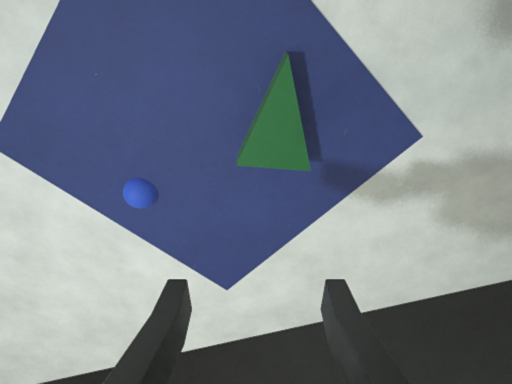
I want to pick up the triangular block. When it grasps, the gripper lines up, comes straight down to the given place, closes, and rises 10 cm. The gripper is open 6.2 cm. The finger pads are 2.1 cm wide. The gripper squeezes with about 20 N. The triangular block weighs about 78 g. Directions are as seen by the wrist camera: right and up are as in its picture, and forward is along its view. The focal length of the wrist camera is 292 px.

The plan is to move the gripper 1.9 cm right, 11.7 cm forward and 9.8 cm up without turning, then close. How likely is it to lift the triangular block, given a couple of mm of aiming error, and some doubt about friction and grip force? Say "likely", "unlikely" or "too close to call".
likely
